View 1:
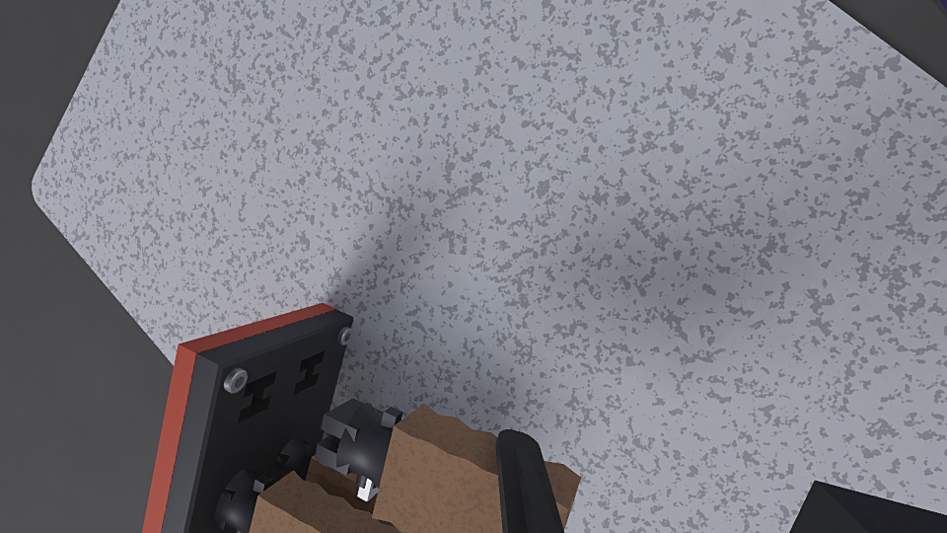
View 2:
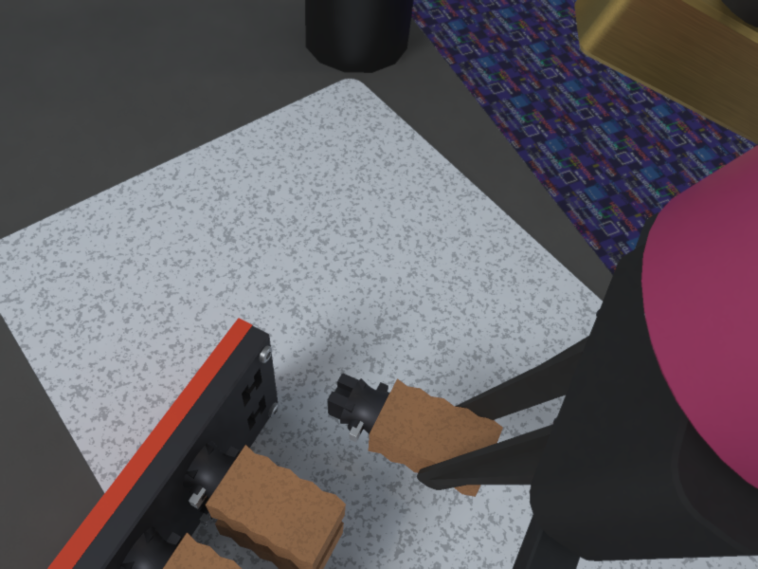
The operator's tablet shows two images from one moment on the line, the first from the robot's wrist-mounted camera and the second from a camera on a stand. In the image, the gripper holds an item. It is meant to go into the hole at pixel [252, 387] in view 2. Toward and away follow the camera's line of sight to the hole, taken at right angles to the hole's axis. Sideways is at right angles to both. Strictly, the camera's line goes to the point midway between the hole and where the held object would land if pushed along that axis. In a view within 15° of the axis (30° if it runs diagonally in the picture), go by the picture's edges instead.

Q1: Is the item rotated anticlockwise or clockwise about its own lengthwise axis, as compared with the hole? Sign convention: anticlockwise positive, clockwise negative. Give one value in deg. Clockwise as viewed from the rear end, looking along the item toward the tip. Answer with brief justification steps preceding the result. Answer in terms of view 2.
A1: Across its tip, its midline runs from (327, 406) to (341, 380)
Matched to the hole, that would run from (327, 406) to (341, 380)
So it's rolled about 0°
Final answer: 0
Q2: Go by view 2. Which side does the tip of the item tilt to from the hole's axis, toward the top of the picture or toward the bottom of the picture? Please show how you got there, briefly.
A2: Tip at (334, 393)
30 mm back along its center line: (411, 427)
If it were straight, that would be at (409, 432)
The difference has a component of 5.0 px toward the top of the picture
At about 2.88 px/mm, that's 5.0 / 2.88 = 1.7 mm
Its rear end leans asin(1.7 / 30) = 3° that way, so its tip points toward the bottom of the picture
Final answer: Down
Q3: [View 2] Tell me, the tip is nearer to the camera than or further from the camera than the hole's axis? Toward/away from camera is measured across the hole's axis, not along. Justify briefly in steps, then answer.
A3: View 2: tip at (334, 393), hole at (252, 387)
View 1: tip at (333, 427), hole at (257, 396)
Let g be the gap along the axis, d the offset away from view 2's camera, and s the offset downward in view 2
s ≈ -12.0 mm
In view 2 it looks 27.0 mm out along the axis: 0.95 g + 0.3 d + 0.01 s = 27.0
In view 1 it looks -1.8 mm across the axis (down is positive): -0.83 d + 0.56 s = -1.8
Solving: g = 30.4 mm, d = -5.9 mm
Final answer: Nearer
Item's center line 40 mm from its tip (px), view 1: (479, 497)
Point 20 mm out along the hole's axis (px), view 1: (315, 426)
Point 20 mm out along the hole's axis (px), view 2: (297, 411)
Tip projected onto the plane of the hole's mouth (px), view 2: (263, 356)
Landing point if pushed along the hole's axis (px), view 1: (238, 378)
